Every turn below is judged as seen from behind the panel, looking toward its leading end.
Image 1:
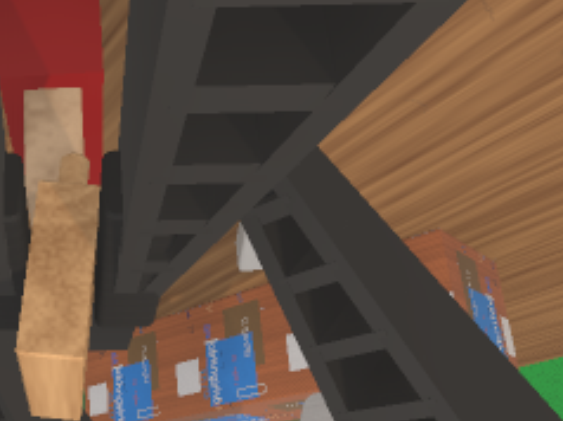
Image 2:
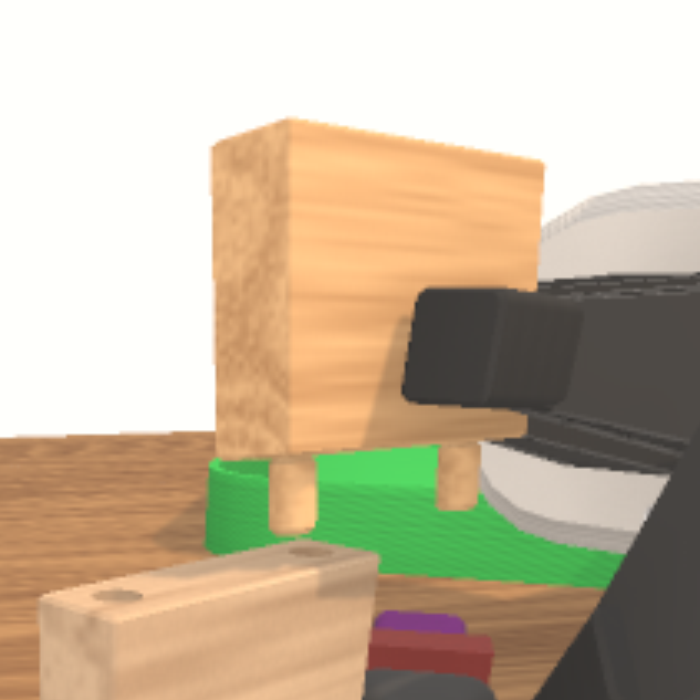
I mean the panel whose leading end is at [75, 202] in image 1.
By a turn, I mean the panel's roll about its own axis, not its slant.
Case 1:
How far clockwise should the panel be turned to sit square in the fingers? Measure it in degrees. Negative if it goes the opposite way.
0.2
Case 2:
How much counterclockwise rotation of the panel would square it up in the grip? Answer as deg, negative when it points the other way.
-0.2
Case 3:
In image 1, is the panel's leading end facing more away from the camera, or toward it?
away
